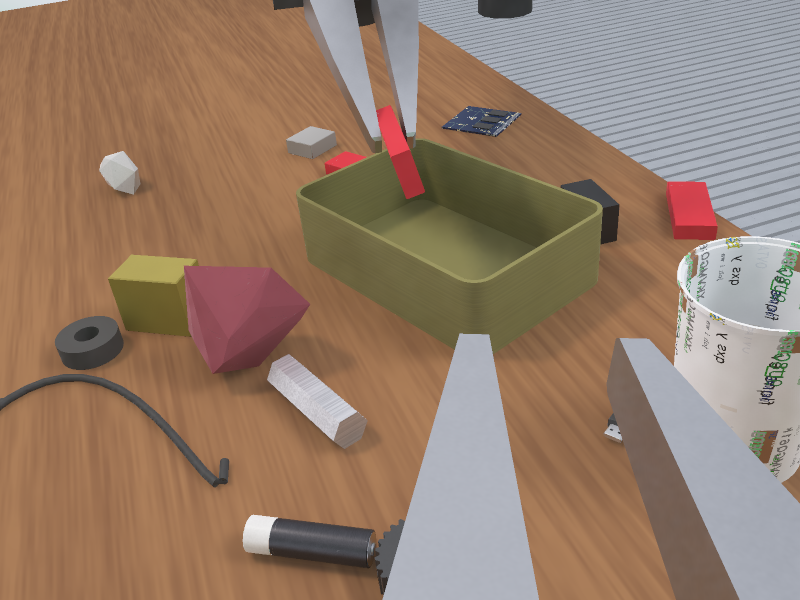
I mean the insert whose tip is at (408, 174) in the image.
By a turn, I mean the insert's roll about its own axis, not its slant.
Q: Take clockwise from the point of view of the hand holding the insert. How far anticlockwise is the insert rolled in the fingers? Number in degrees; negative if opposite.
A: -15
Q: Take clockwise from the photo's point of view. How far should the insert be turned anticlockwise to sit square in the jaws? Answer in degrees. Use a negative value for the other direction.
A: -15
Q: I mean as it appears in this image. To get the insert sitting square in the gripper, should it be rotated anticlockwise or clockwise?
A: clockwise
